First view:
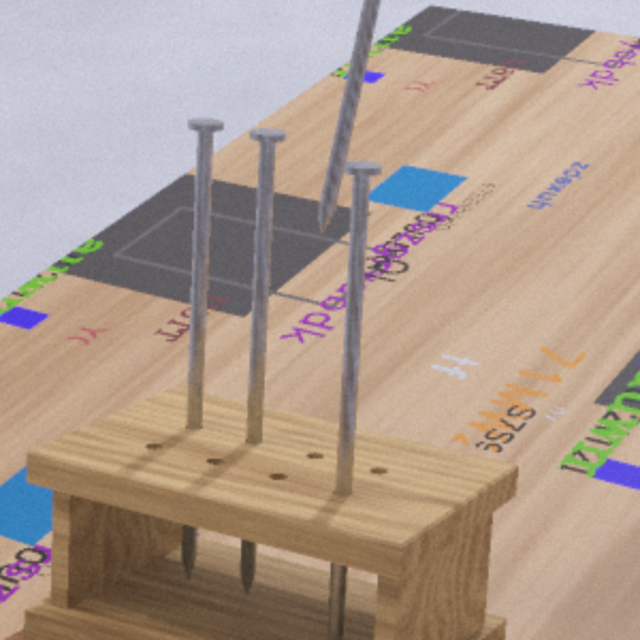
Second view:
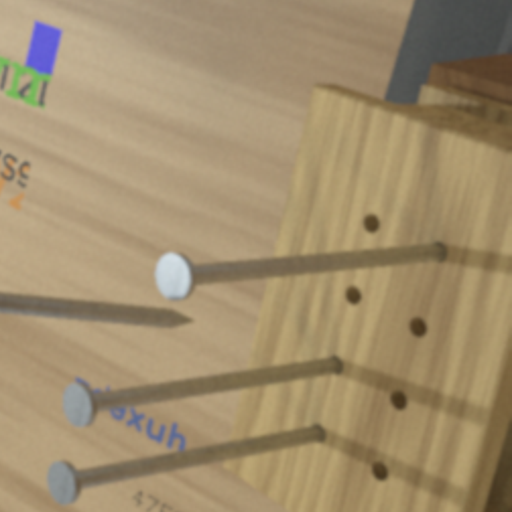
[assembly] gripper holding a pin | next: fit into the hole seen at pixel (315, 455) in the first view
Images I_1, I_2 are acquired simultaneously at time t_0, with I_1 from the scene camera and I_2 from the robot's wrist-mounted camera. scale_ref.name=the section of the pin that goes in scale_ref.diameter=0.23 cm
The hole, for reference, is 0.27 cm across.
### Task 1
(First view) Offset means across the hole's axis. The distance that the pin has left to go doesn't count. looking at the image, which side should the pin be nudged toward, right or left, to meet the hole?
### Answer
right
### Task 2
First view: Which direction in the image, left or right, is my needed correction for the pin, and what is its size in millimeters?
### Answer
Right, 0.8 mm
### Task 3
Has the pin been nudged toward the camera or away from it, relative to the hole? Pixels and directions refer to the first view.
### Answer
Toward it
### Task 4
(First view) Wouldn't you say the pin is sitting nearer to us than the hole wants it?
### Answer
Yes
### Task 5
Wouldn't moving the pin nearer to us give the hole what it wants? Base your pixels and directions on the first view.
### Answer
No
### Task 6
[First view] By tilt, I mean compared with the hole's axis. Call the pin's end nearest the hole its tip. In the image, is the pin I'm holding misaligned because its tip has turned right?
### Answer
No
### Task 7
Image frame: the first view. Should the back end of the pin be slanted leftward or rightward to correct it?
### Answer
It should be slanted leftward.
